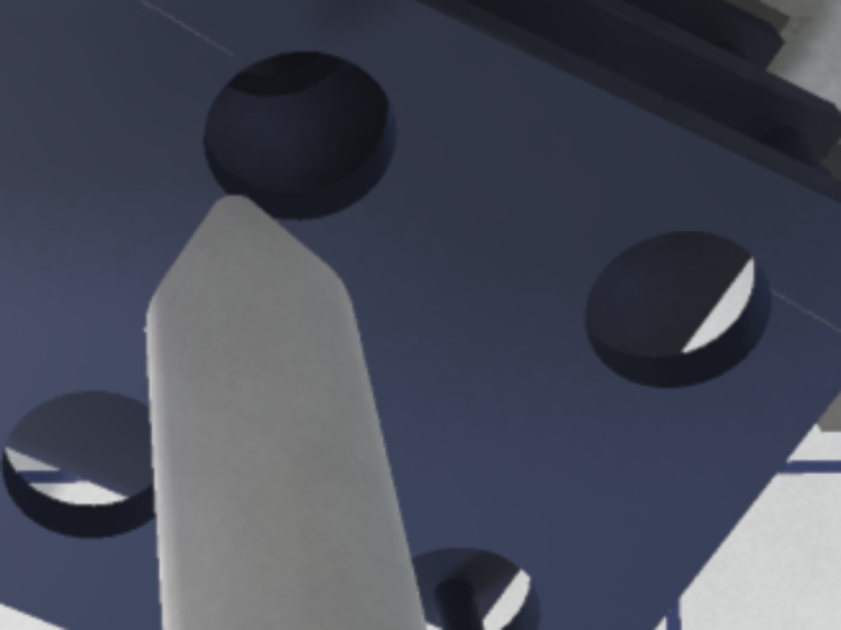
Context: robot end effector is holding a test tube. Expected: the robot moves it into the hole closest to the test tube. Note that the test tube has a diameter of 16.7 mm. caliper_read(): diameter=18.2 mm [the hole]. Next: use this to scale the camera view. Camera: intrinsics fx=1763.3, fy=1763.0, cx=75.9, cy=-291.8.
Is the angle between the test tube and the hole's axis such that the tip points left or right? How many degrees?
Right, 0.5 degrees
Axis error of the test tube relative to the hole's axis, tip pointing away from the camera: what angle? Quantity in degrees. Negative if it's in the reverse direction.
-0.7
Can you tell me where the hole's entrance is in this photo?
(300, 137)
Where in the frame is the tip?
(234, 215)
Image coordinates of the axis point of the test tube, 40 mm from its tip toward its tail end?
(284, 571)
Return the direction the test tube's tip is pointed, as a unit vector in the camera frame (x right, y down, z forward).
[0.00, -0.32, 0.95]
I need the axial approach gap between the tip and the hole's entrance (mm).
11 mm
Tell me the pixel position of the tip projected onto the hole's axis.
(315, 203)
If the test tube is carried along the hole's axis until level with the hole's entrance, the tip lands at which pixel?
(223, 148)
